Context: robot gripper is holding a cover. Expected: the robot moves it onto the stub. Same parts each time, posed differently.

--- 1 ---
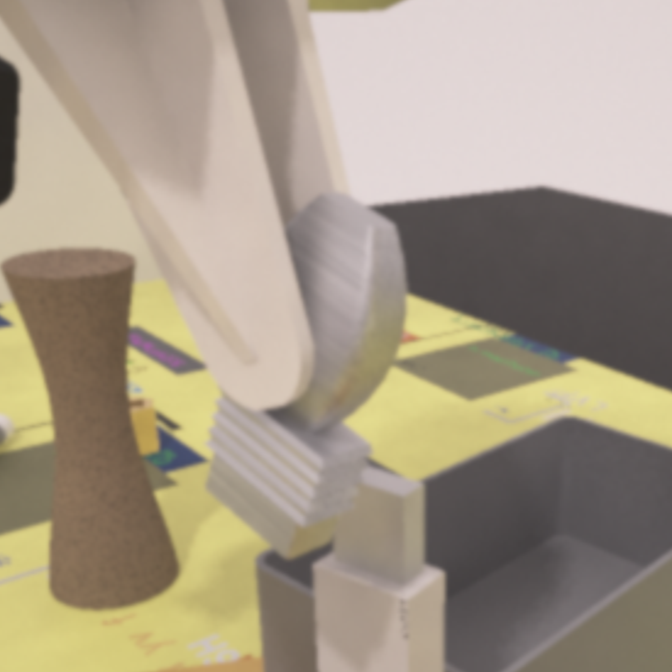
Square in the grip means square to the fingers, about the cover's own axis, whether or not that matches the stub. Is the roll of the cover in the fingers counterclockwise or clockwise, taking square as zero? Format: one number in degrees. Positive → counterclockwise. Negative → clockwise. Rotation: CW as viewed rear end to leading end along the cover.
-6
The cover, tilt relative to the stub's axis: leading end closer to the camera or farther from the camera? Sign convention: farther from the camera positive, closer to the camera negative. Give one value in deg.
9
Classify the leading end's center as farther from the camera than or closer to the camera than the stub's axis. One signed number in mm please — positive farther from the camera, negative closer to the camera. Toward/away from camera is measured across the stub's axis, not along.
-21.3
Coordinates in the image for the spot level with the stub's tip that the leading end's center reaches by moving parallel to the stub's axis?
(268, 535)
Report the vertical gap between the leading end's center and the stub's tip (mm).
4.0

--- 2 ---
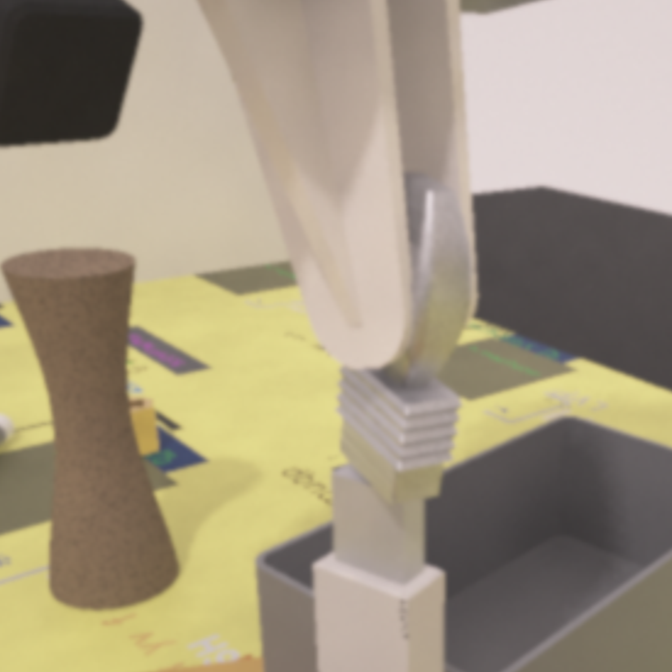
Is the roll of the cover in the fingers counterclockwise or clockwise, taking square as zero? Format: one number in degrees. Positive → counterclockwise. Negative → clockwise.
-23
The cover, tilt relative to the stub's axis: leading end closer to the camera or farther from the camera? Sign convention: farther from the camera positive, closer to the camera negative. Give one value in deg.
5
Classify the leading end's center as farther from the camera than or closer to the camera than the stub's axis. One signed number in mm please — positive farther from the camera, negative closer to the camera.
-1.6
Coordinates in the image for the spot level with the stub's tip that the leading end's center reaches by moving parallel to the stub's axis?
(387, 481)
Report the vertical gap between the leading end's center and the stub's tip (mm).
1.9

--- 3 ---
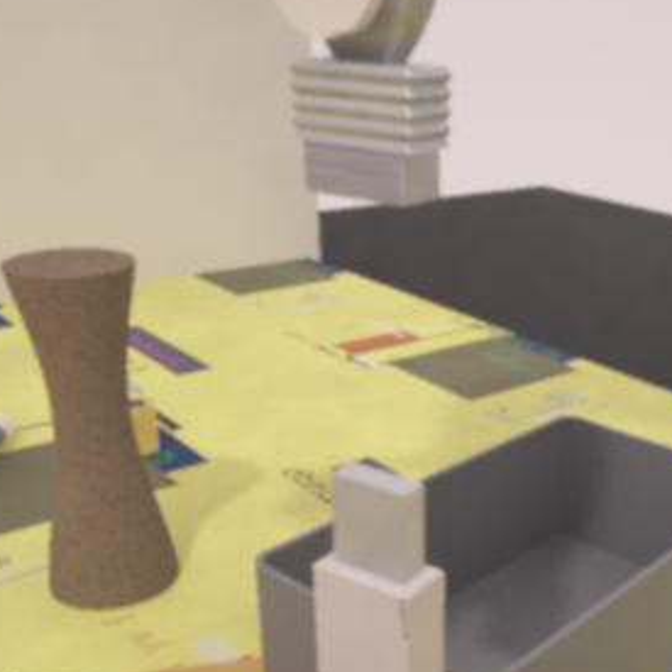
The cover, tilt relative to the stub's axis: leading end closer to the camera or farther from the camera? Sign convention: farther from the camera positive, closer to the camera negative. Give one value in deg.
0
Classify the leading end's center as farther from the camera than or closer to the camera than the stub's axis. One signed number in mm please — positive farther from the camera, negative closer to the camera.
0.0
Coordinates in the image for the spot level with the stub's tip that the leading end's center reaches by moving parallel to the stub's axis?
(377, 478)
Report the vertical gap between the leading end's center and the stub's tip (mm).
56.0

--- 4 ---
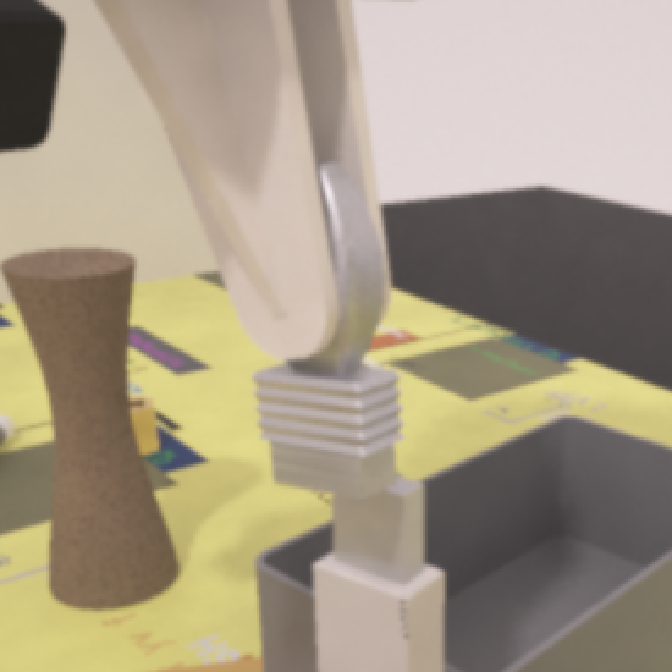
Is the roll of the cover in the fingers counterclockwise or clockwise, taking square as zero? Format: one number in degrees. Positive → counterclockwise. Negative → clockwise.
0
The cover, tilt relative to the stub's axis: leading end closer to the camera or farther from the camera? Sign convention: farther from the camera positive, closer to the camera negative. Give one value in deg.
-7
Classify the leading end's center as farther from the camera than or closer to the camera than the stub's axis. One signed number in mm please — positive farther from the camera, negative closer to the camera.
-9.1
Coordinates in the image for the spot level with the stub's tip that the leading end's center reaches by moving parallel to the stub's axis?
(335, 500)
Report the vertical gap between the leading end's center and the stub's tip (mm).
3.6
